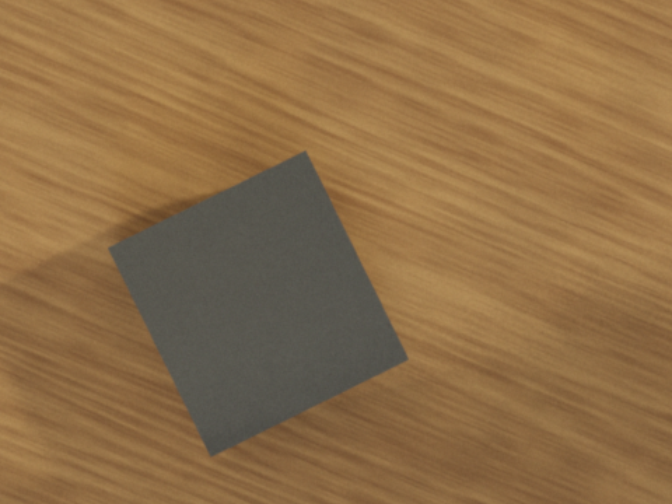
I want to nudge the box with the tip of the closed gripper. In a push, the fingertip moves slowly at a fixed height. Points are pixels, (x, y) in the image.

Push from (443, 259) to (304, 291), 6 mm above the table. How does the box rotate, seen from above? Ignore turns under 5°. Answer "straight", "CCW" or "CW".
straight

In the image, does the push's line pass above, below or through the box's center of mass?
Through it

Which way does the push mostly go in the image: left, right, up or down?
left
